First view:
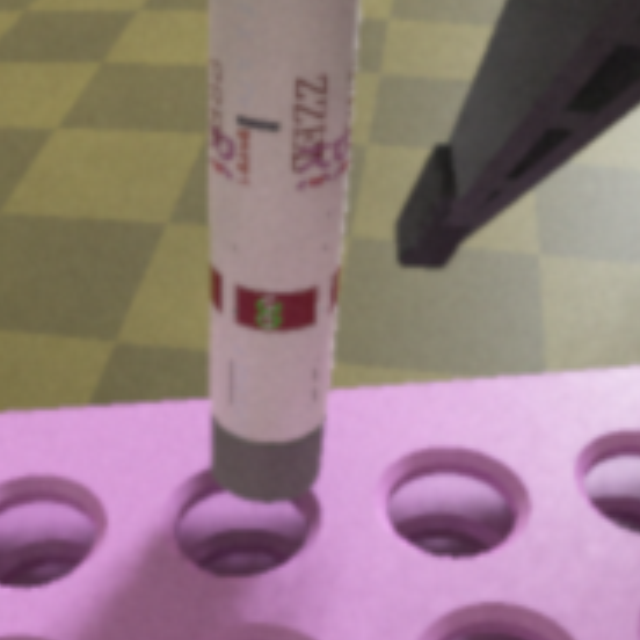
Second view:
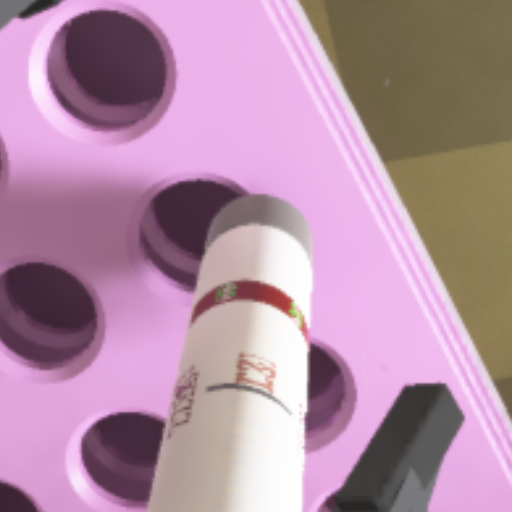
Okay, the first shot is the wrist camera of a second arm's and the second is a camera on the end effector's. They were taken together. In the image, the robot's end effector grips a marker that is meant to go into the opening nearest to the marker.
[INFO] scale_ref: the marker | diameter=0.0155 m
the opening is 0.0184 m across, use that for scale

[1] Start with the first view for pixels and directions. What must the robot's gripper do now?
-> Tilt the marker's back end 4° left, pivoting on its leading end. Move the marker 3.7 mm left and 8.7 mm towards the camera. Then slide it straight in.
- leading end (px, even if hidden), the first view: (265, 468)
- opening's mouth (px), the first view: (241, 517)
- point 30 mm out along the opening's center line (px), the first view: (229, 336)
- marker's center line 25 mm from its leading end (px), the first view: (272, 325)
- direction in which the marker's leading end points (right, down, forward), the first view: [0.01, 0.78, 0.63]
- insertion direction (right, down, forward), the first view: [0.07, 0.79, 0.61]
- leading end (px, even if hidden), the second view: (260, 240)
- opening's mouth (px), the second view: (197, 241)
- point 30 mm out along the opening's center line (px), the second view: (173, 321)
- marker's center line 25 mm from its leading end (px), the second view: (250, 317)
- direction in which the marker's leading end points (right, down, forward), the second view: [0.00, -0.50, 0.86]
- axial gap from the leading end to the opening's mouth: 0.6 mm
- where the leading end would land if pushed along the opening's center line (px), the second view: (260, 238)
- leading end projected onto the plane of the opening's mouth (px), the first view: (265, 471)
